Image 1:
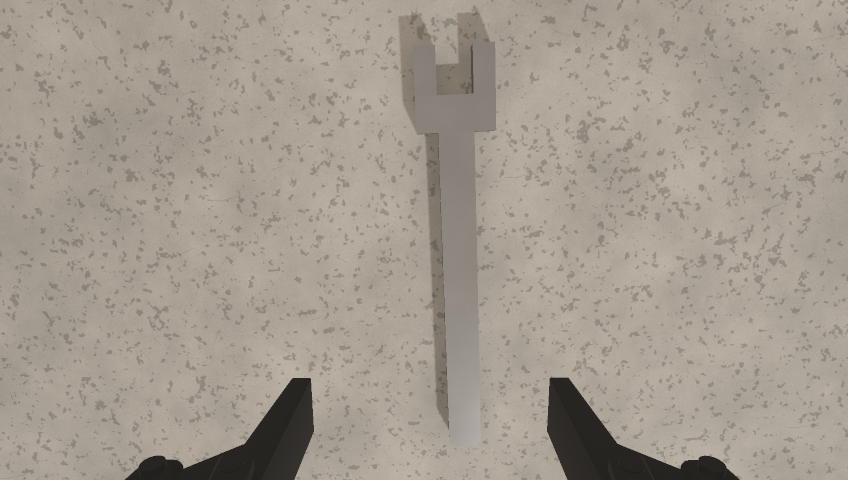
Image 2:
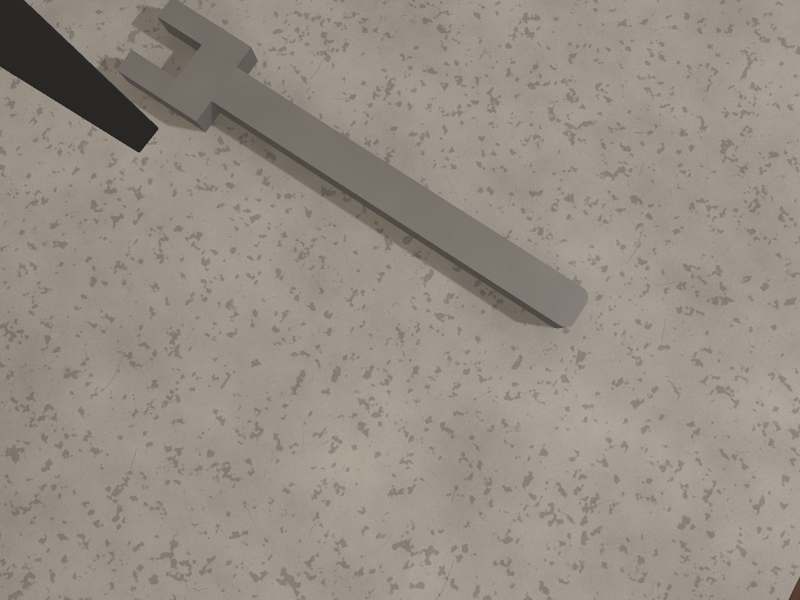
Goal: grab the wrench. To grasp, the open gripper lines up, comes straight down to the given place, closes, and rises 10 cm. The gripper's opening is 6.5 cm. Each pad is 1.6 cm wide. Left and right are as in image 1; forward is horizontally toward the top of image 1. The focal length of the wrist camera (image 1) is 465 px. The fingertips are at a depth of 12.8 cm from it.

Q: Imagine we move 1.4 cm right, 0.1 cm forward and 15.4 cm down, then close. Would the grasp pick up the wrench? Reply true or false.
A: true

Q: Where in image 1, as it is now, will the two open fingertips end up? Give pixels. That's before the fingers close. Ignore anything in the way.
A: (398, 263) and (507, 263)

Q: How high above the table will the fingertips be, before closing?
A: 0.2 cm

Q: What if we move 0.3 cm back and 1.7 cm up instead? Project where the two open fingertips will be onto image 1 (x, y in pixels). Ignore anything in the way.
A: (295, 455) and (565, 455)

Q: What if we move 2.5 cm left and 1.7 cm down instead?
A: (247, 375) and (454, 374)

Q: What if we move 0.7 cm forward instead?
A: (311, 381) and (549, 381)

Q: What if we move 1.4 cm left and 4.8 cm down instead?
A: (307, 336) and (480, 335)

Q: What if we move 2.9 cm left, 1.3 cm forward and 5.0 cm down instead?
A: (267, 299) and (439, 298)

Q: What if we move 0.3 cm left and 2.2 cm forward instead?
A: (296, 330) and (540, 329)

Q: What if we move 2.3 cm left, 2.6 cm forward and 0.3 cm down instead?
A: (225, 310) and (464, 310)

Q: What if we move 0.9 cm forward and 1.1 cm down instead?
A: (320, 357) and (540, 357)
